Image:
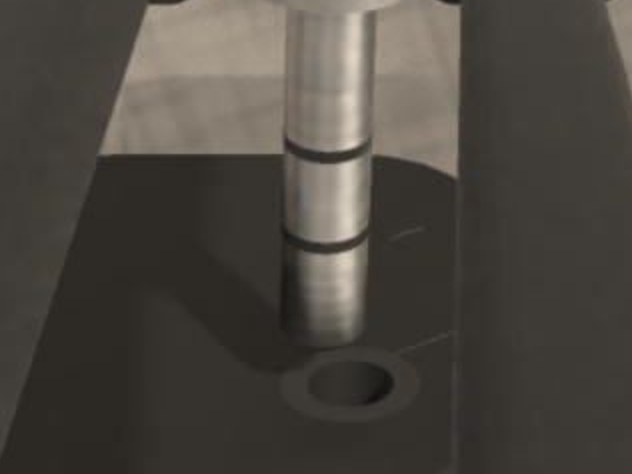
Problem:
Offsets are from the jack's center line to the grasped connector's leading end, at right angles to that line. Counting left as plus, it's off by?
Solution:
2.1 mm
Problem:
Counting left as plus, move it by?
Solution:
-2.1 mm
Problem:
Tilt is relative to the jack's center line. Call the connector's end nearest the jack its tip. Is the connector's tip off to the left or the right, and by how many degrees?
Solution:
The left, 2°
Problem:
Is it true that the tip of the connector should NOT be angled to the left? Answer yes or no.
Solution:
yes
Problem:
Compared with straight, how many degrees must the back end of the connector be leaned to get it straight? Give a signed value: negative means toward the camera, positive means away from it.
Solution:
+7°
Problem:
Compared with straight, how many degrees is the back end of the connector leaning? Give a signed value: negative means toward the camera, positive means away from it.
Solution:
-7°
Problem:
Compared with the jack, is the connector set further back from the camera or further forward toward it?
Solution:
Further forward
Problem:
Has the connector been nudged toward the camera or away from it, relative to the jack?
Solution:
Toward it
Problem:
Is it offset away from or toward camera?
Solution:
Toward
